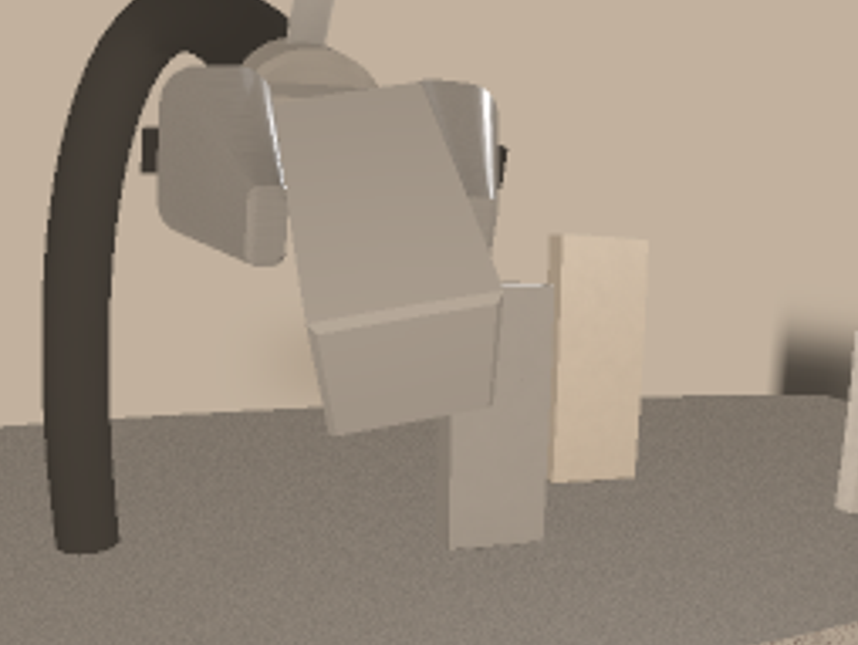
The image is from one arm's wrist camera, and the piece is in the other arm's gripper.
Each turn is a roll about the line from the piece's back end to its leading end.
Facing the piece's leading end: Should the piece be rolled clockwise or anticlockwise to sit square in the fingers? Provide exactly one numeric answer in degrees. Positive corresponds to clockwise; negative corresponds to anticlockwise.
13

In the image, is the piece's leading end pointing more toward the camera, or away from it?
toward

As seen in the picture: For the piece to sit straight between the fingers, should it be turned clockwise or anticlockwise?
clockwise

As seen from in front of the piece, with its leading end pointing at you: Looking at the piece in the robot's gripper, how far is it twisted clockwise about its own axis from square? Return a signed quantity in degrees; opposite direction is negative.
-13
